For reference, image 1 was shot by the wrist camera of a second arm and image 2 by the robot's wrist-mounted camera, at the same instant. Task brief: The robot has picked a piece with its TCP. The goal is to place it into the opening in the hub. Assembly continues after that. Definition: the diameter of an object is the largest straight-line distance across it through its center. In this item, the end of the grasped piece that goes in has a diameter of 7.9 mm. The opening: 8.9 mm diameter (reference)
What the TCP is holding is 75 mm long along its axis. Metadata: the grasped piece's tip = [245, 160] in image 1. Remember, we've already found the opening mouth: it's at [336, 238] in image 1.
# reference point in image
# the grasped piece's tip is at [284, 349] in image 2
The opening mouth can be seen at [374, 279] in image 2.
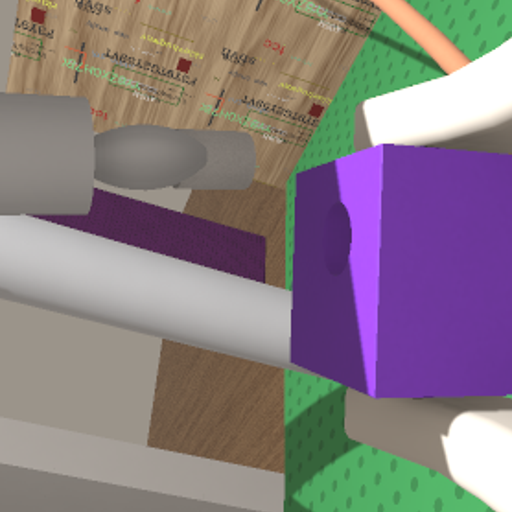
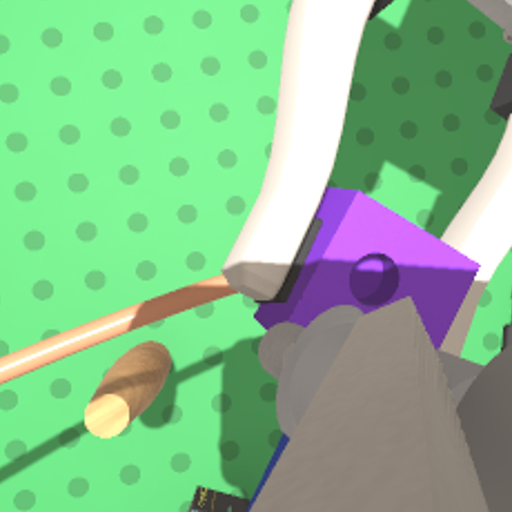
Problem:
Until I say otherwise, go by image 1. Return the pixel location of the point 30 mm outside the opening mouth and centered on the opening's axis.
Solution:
[77, 227]
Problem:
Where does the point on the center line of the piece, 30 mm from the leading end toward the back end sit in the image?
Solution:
[15, 154]
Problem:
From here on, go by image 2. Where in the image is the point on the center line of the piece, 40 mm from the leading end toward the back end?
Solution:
[436, 436]
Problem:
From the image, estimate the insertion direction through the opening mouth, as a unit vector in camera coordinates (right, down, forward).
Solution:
[-0.38, -0.05, 0.92]
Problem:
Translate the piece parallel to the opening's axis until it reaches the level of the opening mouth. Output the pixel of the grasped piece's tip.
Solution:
[272, 336]
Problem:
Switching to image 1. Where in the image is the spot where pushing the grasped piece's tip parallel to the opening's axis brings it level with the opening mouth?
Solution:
[296, 164]
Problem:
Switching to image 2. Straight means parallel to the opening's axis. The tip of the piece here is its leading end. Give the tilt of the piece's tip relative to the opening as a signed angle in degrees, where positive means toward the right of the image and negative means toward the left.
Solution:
-6°
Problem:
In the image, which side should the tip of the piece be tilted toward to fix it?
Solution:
Right
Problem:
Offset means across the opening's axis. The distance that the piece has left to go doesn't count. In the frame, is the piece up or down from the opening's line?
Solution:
It's down from the line in the frame.
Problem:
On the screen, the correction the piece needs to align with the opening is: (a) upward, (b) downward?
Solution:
(a) upward
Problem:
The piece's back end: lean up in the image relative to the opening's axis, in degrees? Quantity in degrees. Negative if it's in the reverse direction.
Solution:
3
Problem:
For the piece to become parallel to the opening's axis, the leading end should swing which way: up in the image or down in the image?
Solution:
Up
